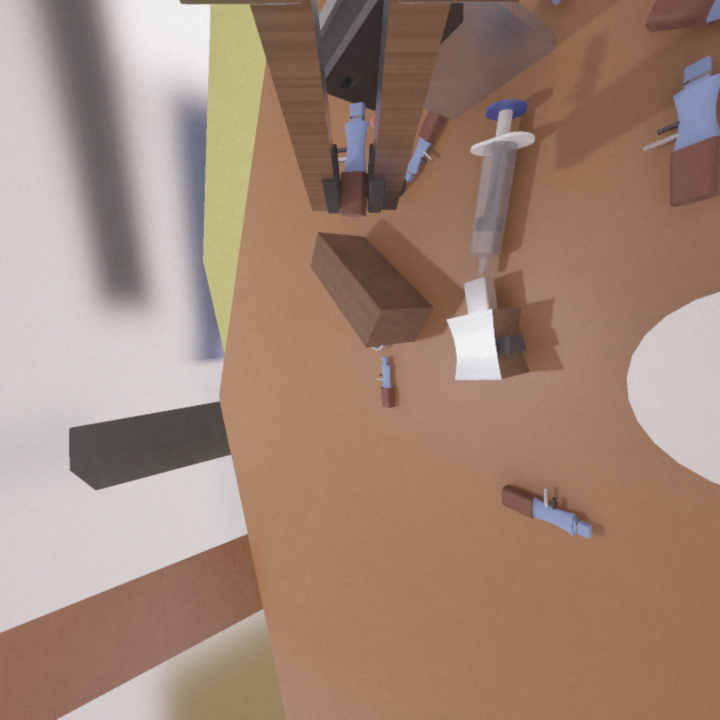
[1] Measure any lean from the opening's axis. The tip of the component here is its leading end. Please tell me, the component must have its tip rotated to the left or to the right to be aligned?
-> To the left.
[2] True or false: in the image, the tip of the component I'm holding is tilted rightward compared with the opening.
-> True
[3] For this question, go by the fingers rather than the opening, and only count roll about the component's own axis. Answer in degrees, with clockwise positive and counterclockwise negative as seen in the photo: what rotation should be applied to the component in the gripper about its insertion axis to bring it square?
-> +27°
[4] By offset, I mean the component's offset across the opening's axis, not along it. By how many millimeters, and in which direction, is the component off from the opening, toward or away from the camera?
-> 4.9 mm toward the camera
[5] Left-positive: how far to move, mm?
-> 3.9 mm
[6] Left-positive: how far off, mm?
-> -3.9 mm
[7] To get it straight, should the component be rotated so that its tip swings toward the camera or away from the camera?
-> Away from the camera
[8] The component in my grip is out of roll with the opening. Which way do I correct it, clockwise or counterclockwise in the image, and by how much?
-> Counterclockwise, by 31°.
